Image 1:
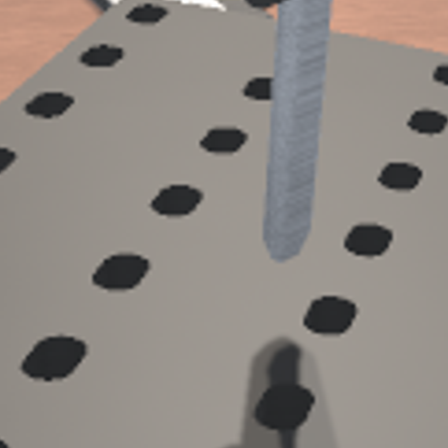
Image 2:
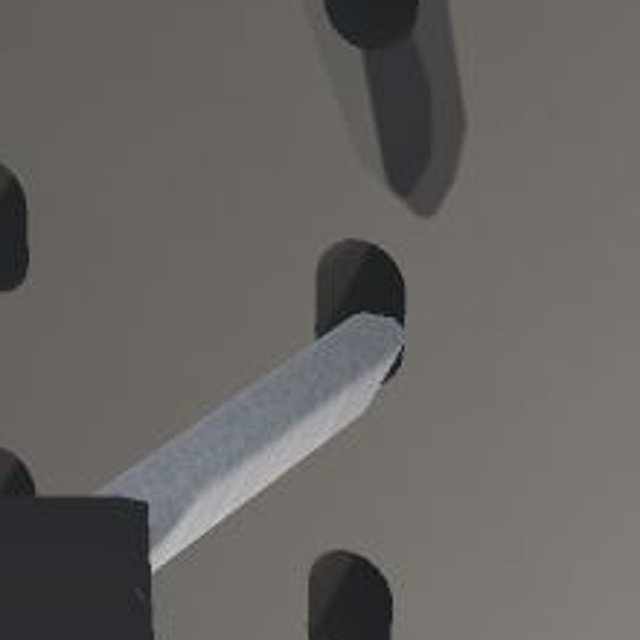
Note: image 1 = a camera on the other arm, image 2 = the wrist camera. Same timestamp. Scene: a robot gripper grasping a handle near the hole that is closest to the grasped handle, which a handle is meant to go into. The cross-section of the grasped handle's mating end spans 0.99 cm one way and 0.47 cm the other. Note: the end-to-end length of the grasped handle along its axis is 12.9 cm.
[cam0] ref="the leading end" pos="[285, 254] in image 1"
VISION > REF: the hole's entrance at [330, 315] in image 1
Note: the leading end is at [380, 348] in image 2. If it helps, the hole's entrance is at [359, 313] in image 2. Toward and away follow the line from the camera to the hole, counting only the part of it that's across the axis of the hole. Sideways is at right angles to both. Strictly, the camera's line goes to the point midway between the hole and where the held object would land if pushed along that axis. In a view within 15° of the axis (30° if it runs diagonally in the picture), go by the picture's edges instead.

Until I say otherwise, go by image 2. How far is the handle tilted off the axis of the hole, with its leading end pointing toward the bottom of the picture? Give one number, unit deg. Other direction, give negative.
+2
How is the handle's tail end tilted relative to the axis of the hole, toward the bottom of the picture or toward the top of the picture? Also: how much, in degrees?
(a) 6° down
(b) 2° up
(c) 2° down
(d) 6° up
b
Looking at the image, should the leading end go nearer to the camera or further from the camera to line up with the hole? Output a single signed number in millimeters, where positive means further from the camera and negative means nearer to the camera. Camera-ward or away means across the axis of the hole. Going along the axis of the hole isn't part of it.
+8
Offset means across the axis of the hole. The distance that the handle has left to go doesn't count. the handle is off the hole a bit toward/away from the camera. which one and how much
toward, 8 mm
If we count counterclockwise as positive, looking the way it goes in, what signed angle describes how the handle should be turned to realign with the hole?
25°
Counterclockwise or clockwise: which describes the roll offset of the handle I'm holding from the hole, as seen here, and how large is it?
Clockwise, 25°.
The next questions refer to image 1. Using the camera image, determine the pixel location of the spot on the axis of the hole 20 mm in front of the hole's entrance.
[338, 211]
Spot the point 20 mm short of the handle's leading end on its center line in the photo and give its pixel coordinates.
[294, 143]
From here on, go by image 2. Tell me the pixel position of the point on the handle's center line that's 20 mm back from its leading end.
[247, 444]
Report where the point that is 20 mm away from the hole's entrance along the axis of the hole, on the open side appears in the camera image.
[243, 404]
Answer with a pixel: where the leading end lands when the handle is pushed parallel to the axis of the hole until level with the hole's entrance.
[445, 294]
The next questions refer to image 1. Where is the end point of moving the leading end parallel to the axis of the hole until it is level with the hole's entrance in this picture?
[282, 316]
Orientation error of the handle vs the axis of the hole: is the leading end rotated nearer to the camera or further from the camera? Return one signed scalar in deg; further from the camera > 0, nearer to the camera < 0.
+1
